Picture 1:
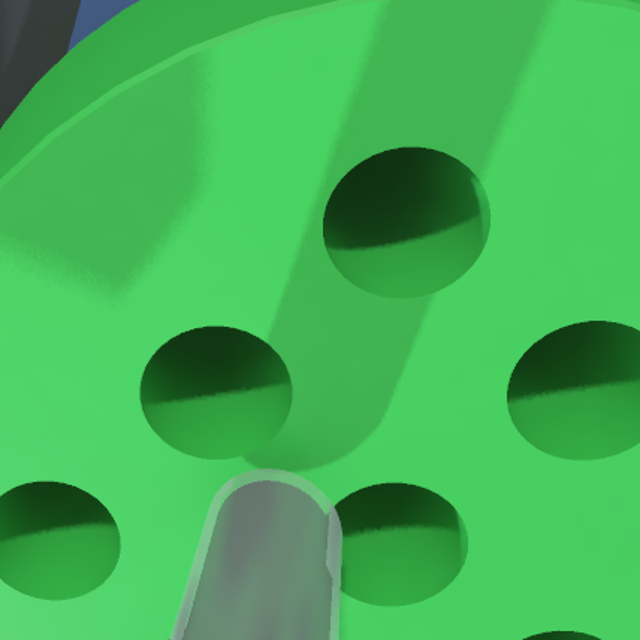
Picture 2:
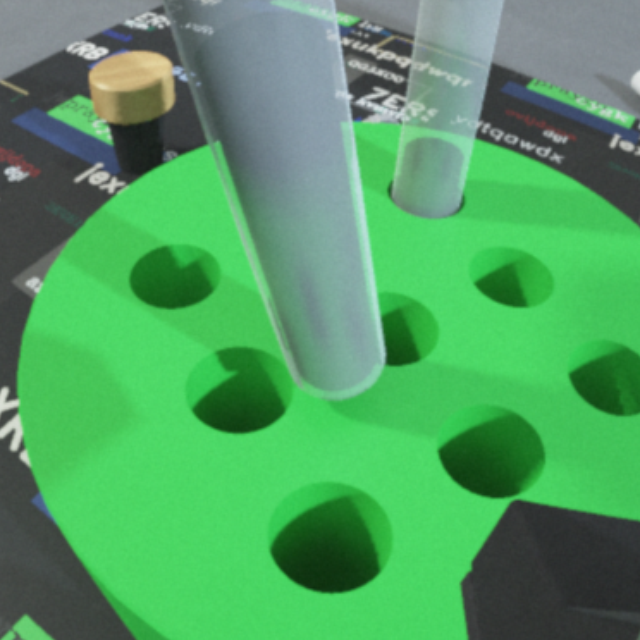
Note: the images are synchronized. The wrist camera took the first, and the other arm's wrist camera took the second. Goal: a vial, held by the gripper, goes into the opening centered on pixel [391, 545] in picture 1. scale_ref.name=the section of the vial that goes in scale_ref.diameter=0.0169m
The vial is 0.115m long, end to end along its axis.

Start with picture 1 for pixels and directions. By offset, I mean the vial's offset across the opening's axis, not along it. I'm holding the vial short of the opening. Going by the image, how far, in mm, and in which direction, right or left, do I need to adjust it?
14 mm, right
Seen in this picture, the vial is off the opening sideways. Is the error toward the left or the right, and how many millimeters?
Toward the left, 14 mm
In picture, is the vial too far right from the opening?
No
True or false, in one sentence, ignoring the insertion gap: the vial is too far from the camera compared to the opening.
False, it is not too far from the camera.
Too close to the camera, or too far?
Too close.
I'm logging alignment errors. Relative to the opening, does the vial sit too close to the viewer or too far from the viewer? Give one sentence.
It sits too close to the viewer.
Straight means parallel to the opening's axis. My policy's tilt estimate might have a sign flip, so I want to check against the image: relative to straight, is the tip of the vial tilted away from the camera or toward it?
The tip is tilted away from the camera.
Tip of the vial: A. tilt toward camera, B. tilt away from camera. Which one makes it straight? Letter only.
A
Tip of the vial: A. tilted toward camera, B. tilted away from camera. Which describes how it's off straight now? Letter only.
B
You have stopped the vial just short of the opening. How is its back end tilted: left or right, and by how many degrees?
Left, 7.8°
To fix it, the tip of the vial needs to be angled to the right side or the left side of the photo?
It needs to be angled to the left side.
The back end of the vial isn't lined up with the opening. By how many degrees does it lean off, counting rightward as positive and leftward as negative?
-7.8°
